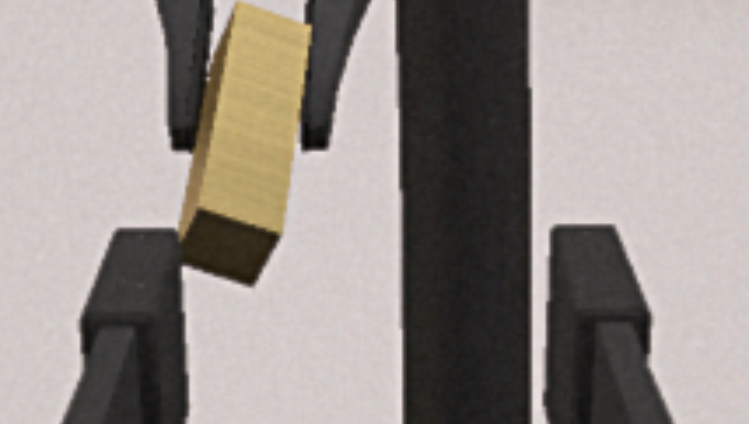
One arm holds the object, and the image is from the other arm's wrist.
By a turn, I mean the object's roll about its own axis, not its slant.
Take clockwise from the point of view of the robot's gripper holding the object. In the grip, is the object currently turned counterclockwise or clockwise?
Counterclockwise
